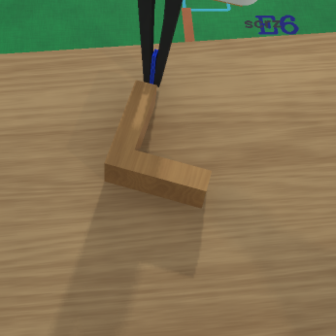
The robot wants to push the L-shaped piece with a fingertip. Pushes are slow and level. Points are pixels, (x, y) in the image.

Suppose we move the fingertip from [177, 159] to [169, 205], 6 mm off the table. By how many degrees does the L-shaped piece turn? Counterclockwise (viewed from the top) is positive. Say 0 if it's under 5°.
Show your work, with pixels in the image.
In the image, it goes mostly down.
The center of mass is at [146, 151]. Projected to the push's height, it's at [145, 157].
The push's line passes right of the center of mass.
Pushing down, right of the center of mass, turns it clockwise.
Answer: -22
